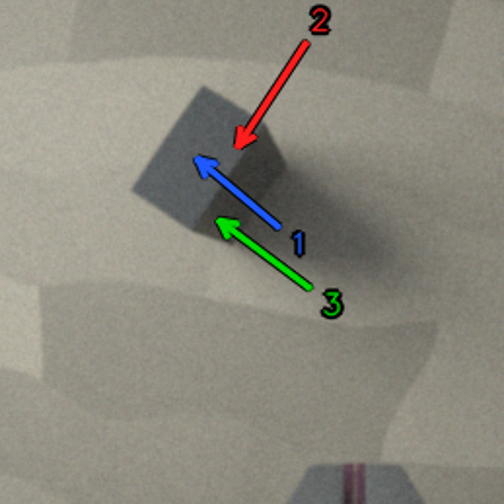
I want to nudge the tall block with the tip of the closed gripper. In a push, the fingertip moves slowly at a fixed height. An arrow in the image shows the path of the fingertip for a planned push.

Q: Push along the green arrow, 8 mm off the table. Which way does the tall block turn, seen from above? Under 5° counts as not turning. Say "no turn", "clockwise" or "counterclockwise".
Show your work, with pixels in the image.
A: The push goes from [309, 287] to [219, 220].
In the image, it goes mostly left.
The center of mass is at [218, 175]. Projected to the push's height, it's at [231, 186].
The push's line passes below the center of mass.
Pushing left, below the center of mass, turns it clockwise.
Answer: clockwise
